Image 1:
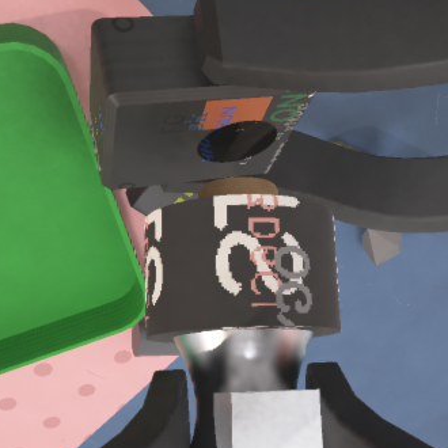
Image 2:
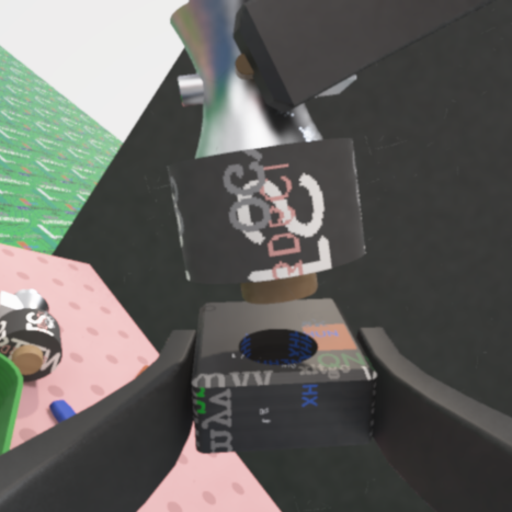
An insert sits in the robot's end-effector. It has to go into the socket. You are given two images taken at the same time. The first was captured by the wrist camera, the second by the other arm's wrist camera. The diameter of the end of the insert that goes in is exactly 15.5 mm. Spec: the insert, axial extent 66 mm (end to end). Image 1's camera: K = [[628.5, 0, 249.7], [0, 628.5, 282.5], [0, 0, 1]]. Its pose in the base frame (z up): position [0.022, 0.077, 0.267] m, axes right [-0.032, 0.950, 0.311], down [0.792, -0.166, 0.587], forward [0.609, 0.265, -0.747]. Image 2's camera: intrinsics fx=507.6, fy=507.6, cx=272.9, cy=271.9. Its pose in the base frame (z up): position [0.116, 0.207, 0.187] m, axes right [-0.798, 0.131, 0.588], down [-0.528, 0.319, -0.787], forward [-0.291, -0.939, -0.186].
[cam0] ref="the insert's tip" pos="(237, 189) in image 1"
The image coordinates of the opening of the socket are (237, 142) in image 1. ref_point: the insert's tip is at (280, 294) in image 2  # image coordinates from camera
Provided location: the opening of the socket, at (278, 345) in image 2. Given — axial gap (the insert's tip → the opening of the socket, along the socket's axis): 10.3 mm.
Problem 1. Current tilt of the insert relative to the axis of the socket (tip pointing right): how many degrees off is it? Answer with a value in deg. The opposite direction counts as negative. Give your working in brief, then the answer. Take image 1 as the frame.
Tip at (237, 189)
30 mm back along its center line: (243, 344)
If it were straight, that would be at (275, 338)
The difference has a component of 32.3 px left
At about 5.43 px/mm, that's 32.3 / 5.43 = 5.9 mm
Its back end leans asin(5.9 / 30) = 11° that way, so its tip points right
=> 11

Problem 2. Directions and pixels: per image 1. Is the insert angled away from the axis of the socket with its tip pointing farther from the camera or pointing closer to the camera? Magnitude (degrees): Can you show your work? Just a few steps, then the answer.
If it were straight, the insert would be seen about 68° from end-on
It's seen about 72° from end-on
Its back end leans 72 - 68 = 4° farther from the camera, so its tip points closer to the camera
=> 4° closer

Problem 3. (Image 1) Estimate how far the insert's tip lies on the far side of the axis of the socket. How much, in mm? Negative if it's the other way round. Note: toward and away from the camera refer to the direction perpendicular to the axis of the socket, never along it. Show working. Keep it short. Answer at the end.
Image 1: tip at (237, 189), socket at (237, 142)
Image 2: tip at (280, 294), socket at (278, 345)
Let g be the gap along the axis, d the offset away from image 1's camera, and s the offset to the right in image 1
s ≈ -2.2 mm
In image 1 it looks 8.6 mm out along the axis: 0.9 g + 0.45 d = 8.6
In image 2 it looks 0.4 mm across the axis (right is positive): -0.9 d + 0.43 s = 0.4
Solving: g = 10.3 mm, d = -1.5 mm
=> -1.5
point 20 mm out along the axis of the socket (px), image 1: (261, 235)
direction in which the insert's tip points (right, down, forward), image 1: [-0.04, -0.99, 0.16]
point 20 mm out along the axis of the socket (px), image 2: (278, 252)
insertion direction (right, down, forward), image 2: [0.00, 0.95, 0.32]
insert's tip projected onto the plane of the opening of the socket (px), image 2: (280, 339)
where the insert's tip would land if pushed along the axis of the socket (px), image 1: (226, 142)

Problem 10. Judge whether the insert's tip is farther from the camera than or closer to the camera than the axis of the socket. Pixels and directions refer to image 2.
farther
